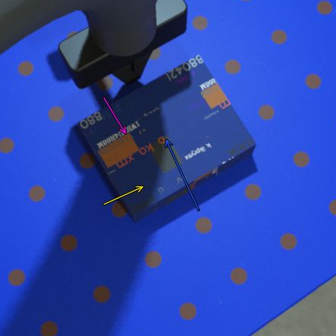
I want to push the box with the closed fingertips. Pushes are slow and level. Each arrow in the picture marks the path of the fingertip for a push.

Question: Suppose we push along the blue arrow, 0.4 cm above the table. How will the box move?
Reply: It slides along with almost no turn.
